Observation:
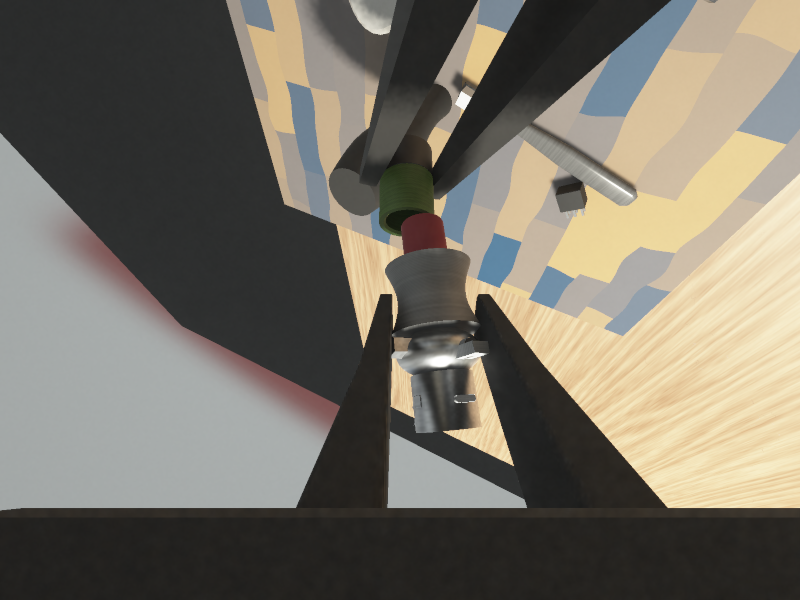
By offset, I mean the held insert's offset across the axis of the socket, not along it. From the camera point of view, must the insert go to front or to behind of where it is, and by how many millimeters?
To behind, 2.4 mm
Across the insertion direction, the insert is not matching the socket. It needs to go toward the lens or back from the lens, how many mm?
Back from the lens, 2.4 mm.
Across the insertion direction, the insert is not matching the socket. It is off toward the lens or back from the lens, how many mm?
Toward the lens, 2.4 mm.
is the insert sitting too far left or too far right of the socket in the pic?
too far right
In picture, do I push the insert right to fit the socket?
No
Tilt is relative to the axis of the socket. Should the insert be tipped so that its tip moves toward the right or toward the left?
Its tip should move toward the right.
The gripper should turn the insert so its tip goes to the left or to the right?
So the tip goes to the right.
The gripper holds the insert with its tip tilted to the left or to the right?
The tip is tilted to the left.
